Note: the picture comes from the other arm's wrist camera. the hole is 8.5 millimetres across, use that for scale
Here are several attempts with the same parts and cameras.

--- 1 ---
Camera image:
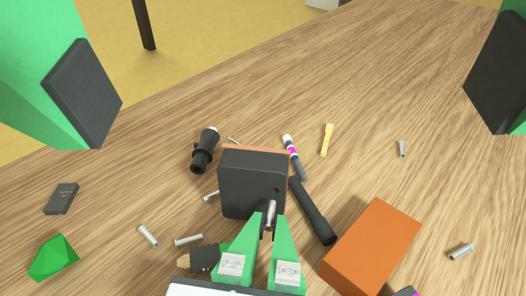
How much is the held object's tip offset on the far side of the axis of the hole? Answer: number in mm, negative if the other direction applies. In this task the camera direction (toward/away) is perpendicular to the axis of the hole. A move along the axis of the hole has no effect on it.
5

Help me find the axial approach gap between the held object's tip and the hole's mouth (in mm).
10 mm

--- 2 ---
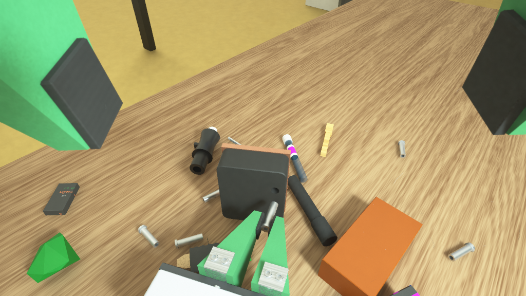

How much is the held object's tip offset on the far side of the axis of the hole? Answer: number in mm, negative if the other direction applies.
4

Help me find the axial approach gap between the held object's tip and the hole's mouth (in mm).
13 mm

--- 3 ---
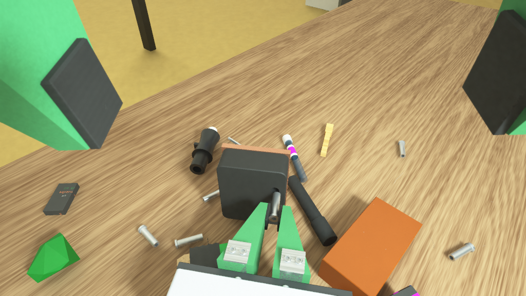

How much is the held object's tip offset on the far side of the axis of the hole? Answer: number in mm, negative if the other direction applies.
3

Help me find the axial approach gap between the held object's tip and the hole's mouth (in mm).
1 mm
